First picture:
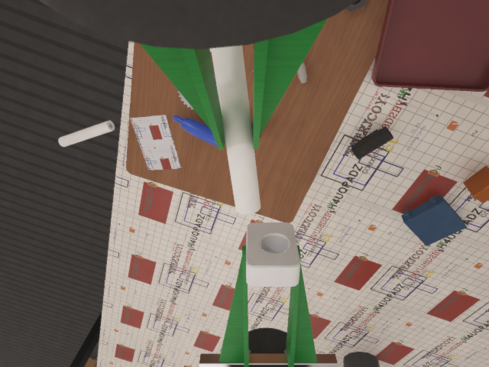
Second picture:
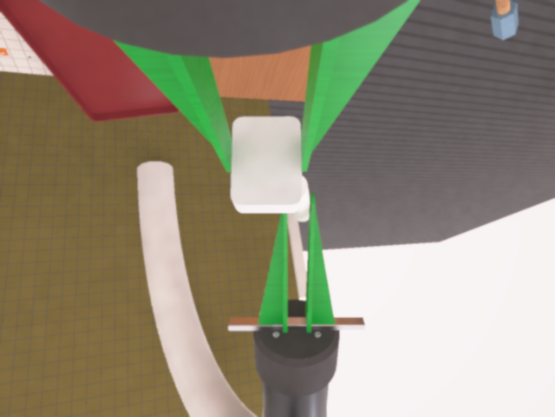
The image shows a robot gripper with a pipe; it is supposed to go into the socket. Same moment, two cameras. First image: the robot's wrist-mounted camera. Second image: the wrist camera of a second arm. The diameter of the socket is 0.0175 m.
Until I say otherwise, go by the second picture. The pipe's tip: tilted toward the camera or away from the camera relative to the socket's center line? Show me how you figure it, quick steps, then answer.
Tip at [294, 186]
50 mm back along its center line: [299, 203]
If it were straight, that would be at [292, 207]
The difference has a component of 4.4 px away from the camera
At about 1.38 px/mm, that's 4.4 / 1.38 = 3.2 mm
Its tail end leans asin(3.2 / 50) = 4° that way, so its tip points toward the camera
Final answer: toward

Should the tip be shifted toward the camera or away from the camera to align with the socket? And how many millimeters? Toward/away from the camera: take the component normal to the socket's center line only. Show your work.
The second picture: tip at [294, 186], socket at [263, 172]
The first picture: tip at [248, 207], socket at [274, 242]
Let g be the gap along the axis, d the offset away from the second picture's camera, and s the offset to the right in the second picture
s ≈ 16.3 mm
In the second picture it looks 10.1 mm out along the axis: 0.34 g - 0.93 d + 0.12 s = 10.1
In the first picture it looks 19.6 mm out along the axis: 0.77 g + 0.64 d - 0.05 s = 19.6
Solving: g = 25.9 mm, d = 0.7 mm
Final answer: toward, 0.7 mm
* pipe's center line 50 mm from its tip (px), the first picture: [237, 125]
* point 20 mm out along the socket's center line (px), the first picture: [275, 216]
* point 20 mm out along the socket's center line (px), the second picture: [265, 184]
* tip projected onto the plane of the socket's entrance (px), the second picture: [296, 170]
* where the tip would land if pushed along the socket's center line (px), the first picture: [248, 242]
